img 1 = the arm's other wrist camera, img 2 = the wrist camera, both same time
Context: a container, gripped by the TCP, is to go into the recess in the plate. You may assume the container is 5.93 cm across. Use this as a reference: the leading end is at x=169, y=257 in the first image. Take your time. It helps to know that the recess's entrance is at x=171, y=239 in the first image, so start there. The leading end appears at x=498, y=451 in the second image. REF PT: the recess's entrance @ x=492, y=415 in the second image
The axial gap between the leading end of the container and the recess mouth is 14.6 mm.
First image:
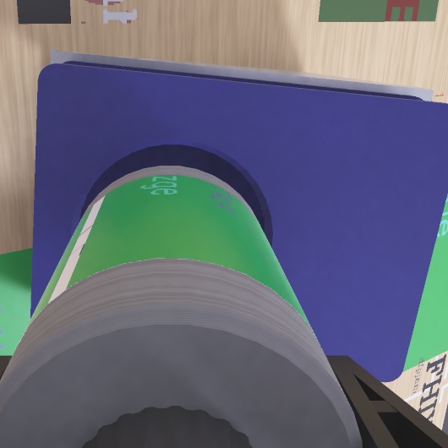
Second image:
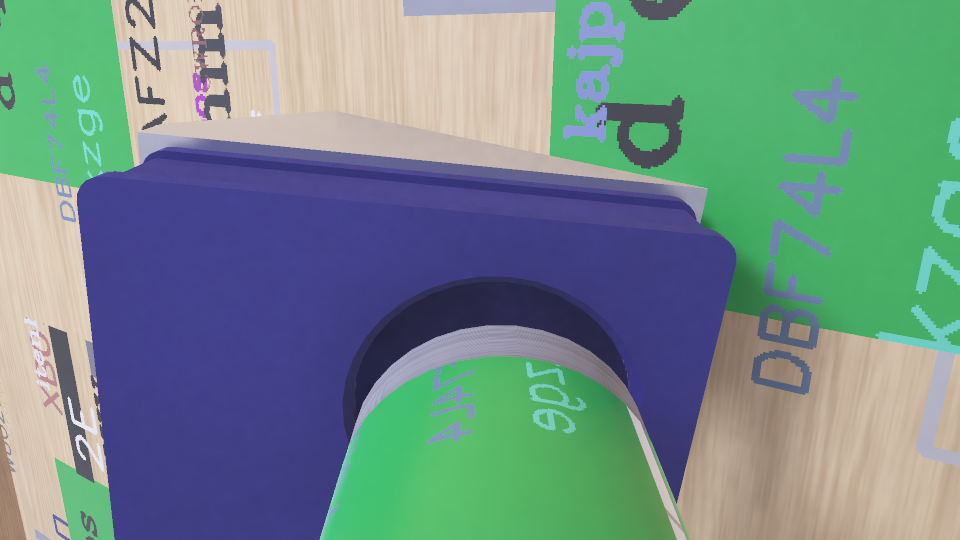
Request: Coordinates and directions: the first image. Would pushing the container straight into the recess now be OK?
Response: Yes. It's lined up and straight, so slide it straight in.
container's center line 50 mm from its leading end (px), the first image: x=169, y=336
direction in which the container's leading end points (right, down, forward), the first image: [0.00, -0.30, 0.96]
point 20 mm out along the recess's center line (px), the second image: x=494, y=471
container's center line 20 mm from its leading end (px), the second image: x=501, y=519
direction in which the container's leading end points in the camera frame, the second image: [0.00, -0.35, 0.94]
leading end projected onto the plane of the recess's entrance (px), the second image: x=496, y=412
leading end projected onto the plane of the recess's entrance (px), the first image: x=169, y=241
